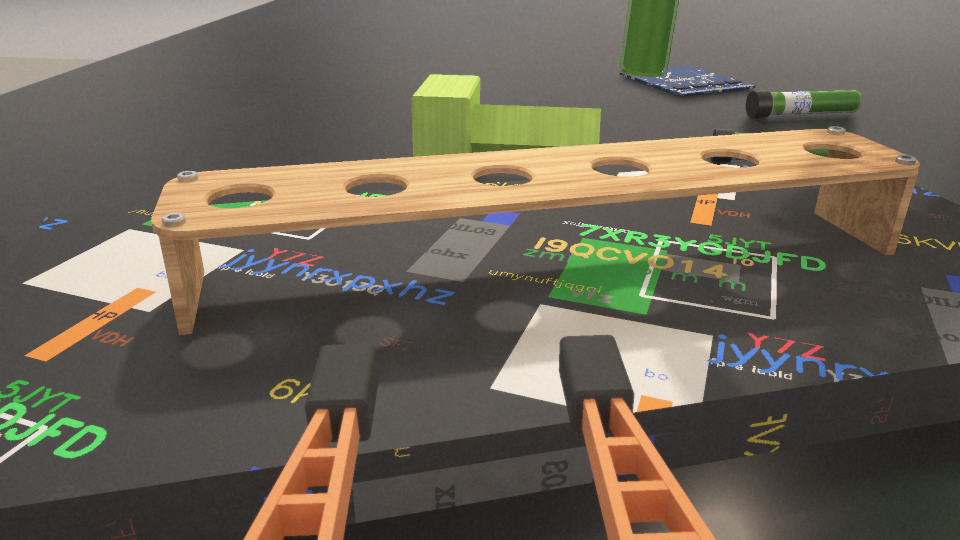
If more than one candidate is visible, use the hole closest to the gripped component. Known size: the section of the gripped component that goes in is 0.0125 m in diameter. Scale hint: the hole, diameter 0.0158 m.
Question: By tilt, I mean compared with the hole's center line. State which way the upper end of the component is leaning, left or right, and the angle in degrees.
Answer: Right, 3 degrees
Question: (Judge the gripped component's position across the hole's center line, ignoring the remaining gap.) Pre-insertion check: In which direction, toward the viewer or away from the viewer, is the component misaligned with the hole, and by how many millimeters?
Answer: Away from the viewer, 2.5 mm
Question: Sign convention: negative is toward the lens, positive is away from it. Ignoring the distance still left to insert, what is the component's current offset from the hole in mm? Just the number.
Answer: 2.5
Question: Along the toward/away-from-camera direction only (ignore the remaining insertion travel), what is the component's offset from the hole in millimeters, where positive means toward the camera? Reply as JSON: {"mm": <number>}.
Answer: {"mm": -2.5}
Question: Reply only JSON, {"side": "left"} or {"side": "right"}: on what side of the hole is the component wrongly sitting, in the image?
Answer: {"side": "right"}
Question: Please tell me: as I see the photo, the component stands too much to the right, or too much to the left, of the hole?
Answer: Too much to the right
